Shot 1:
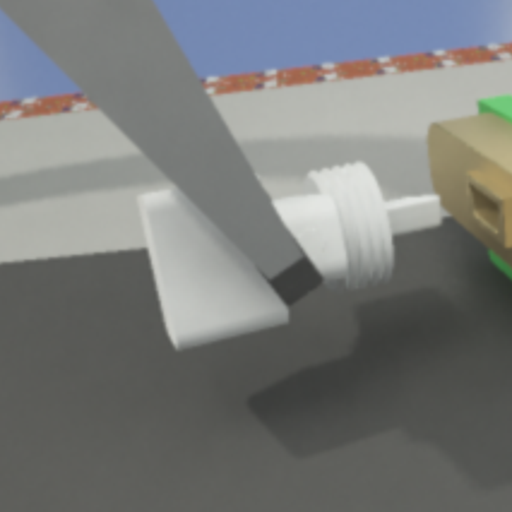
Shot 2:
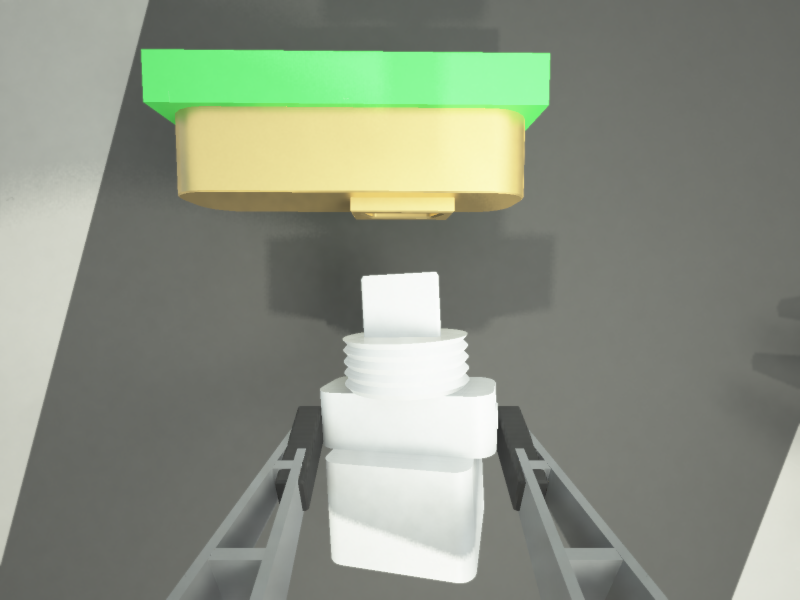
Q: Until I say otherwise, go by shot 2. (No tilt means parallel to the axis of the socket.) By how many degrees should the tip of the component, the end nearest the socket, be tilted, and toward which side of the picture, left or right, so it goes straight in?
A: 3° to the right
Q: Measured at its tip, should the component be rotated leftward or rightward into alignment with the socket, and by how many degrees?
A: Rightward, 3°
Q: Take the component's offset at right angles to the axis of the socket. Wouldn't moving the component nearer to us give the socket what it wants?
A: No
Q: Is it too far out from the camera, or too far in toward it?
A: Too far in toward the camera, 3.3 mm.
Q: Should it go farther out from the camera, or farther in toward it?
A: Farther out from the camera, 3.3 mm.
